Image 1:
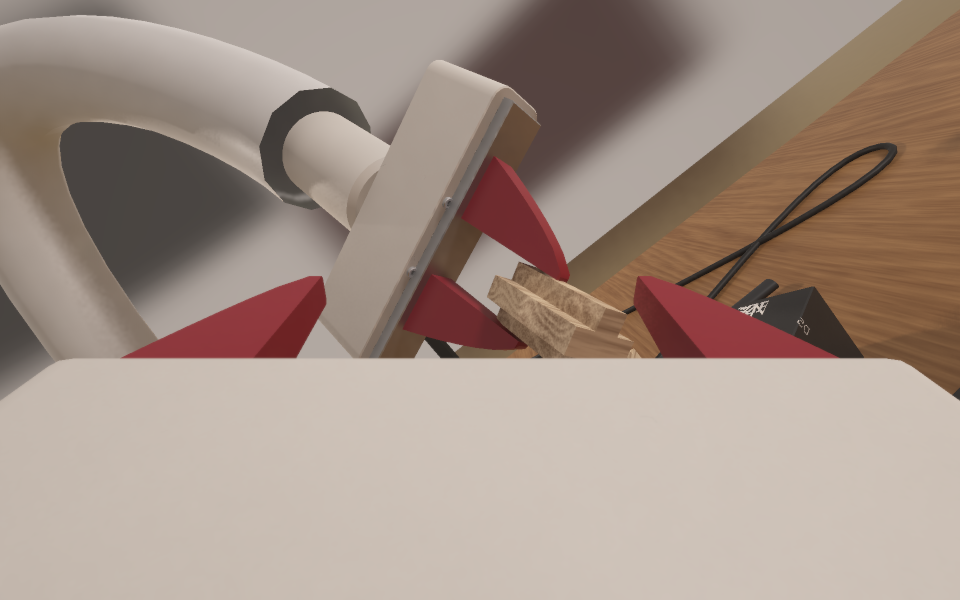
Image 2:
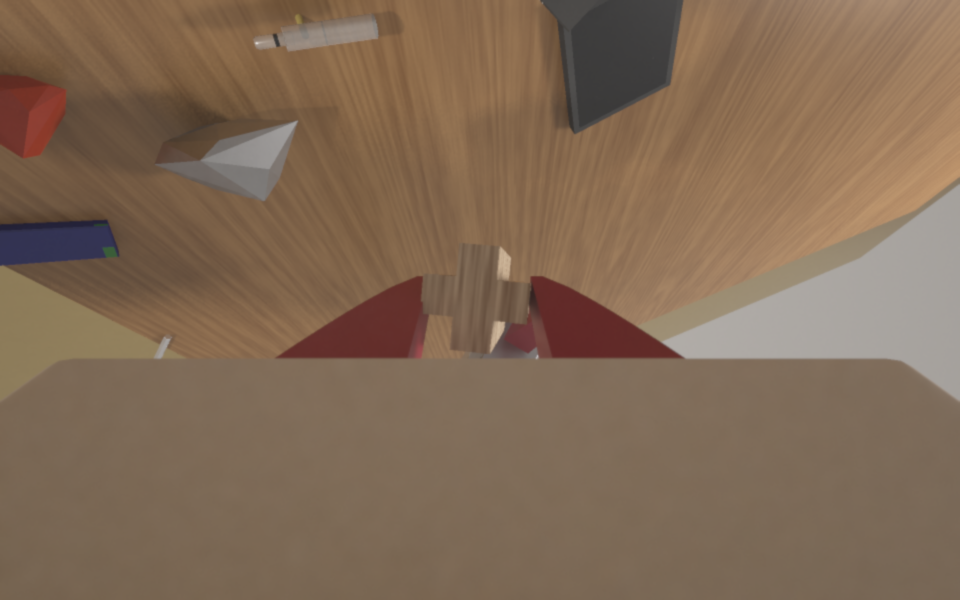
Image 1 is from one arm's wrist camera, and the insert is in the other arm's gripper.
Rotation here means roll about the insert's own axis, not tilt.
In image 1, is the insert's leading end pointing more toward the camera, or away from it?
toward
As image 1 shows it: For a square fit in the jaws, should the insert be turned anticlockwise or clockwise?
clockwise
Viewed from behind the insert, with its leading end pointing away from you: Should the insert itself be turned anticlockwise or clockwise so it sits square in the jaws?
anticlockwise
